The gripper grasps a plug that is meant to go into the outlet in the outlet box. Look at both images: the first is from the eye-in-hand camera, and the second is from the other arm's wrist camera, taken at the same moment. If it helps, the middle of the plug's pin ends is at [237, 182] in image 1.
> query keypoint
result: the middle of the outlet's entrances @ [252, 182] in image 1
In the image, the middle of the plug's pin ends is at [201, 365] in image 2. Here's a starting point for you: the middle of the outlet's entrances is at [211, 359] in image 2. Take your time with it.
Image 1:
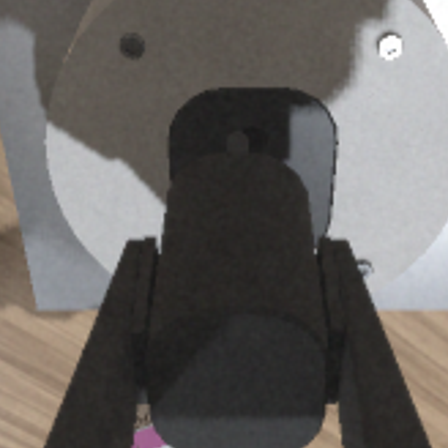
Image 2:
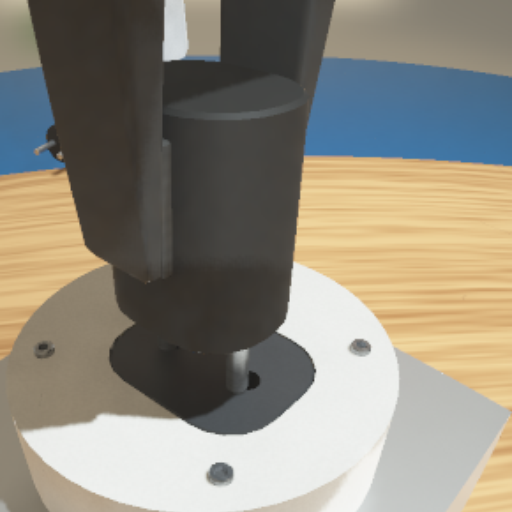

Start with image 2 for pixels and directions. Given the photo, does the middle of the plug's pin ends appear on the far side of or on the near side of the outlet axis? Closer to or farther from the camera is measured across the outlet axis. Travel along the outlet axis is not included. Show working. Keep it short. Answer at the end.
Image 2: tip at [201, 365], outlet at [211, 359]
Image 1: tip at [237, 182], outlet at [252, 182]
Let g be the gap along the axis, d the offset away from image 2's camera, and s the offset to the right in image 2
s ≈ -2.1 mm
In image 2 it looks -1.3 mm out along the axis: 0.75 g + 0.66 d + 0.01 s = -1.3
In image 1 it looks -0.1 mm out along the axis: 0.52 g - 0.55 d + 0.65 s = -0.1
Solving: g = 0.2 mm, d = -2.1 mm
Answer: near side

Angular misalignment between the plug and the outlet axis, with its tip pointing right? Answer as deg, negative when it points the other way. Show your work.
Tip at [201, 365]
50 mm back along its center line: [200, 131]
If it were straight, that would be at [200, 131]
The difference has a component of 0.0 px right
At about 6.38 px/mm, that's 0.0 / 6.38 = 0.0 mm
Its back end leans asin(0.0 / 50) = 0° that way
Answer: 0
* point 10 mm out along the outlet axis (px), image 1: [253, 210]
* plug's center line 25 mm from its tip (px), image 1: [237, 257]
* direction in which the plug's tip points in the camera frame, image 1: [0.00, -0.62, 0.78]
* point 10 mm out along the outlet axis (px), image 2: [211, 321]
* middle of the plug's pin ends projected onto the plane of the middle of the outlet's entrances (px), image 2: [201, 366]
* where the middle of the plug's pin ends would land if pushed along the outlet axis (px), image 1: [237, 182]

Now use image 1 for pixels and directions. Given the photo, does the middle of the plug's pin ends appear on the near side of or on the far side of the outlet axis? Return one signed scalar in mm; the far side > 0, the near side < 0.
-0.1
